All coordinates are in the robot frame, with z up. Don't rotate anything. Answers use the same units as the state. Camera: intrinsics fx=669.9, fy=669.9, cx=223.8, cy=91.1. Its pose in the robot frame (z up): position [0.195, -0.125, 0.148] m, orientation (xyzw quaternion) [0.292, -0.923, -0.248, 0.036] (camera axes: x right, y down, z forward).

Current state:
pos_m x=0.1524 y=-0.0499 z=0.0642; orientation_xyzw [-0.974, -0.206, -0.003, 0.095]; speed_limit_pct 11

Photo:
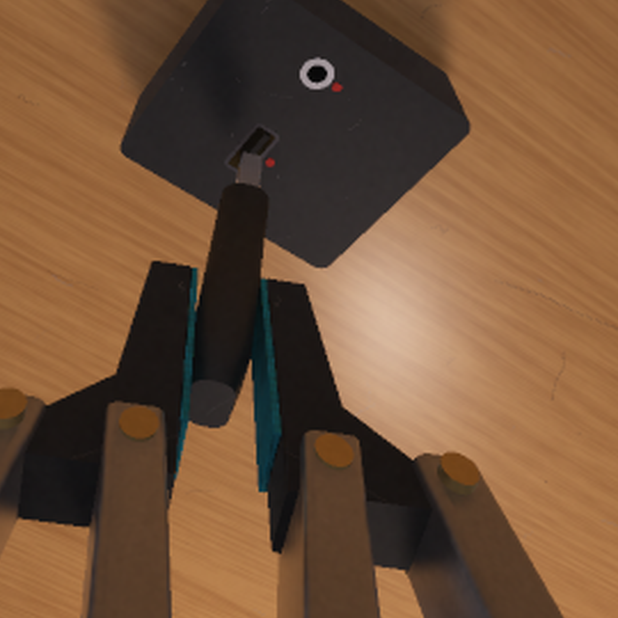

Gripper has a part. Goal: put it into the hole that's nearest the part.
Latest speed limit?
11%
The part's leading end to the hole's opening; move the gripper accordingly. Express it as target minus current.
x=0.0000 y=-0.0008 z=-0.0086
